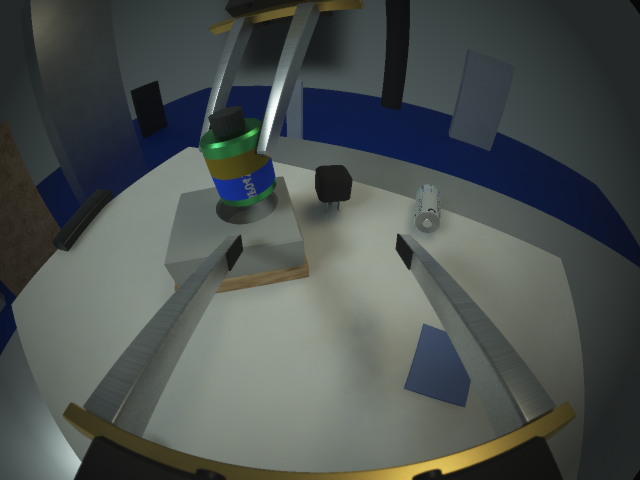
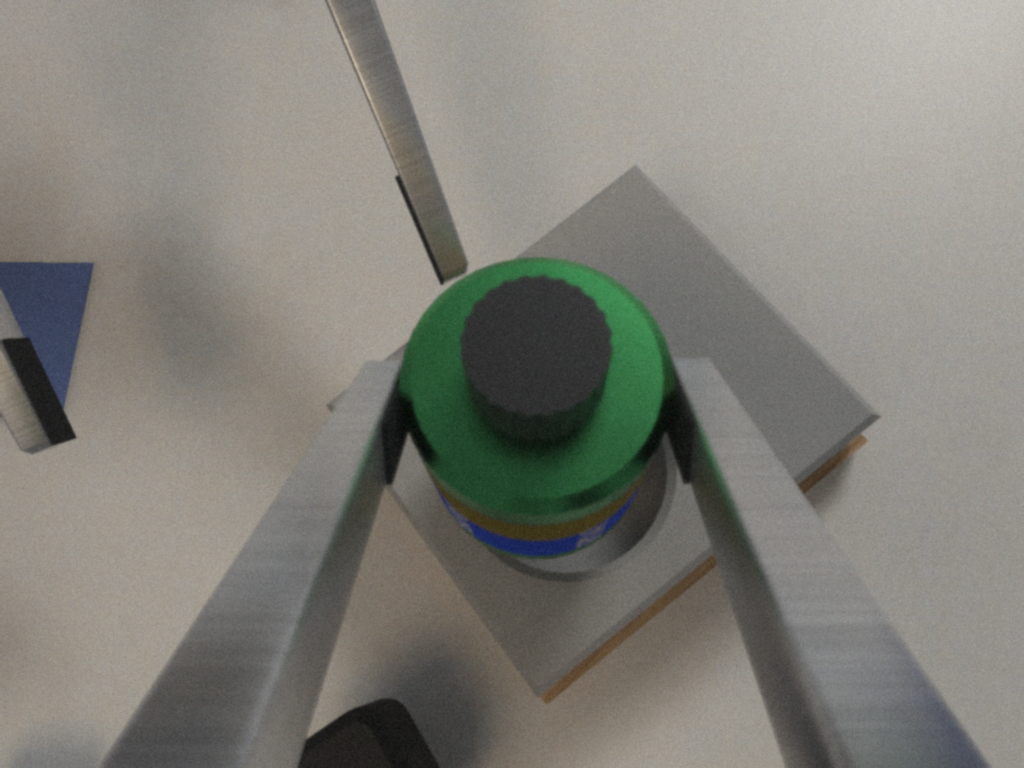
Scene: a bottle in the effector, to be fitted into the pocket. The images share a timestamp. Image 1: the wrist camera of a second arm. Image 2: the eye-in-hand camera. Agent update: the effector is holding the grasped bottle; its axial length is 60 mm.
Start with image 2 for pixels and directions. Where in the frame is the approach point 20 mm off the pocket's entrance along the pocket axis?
(557, 451)
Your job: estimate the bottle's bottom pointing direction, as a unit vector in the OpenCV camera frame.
[0.03, 0.34, 0.94]
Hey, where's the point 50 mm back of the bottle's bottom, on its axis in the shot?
(536, 368)
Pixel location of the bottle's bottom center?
(536, 457)
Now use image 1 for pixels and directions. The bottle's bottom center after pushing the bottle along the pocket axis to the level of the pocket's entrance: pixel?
(251, 204)
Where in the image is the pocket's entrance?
(246, 203)
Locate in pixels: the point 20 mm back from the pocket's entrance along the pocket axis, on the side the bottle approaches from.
(242, 180)
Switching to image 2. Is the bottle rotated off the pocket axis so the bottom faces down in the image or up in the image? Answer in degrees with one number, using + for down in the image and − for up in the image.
4.8
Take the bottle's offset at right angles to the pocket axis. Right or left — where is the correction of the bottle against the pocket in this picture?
Right
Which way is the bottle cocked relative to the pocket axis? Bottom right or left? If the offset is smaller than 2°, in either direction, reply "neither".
Left
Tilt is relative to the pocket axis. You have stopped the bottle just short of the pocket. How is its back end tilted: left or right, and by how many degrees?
Right, 5.8°
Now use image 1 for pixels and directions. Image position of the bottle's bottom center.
(248, 189)
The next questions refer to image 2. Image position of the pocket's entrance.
(564, 468)
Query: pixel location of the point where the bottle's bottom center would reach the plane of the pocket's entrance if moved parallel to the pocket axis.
(543, 468)
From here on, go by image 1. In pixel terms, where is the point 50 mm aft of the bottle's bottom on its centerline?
(228, 126)
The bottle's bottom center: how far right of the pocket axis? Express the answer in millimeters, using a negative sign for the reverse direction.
3.4
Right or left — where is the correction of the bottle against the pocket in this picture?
Left
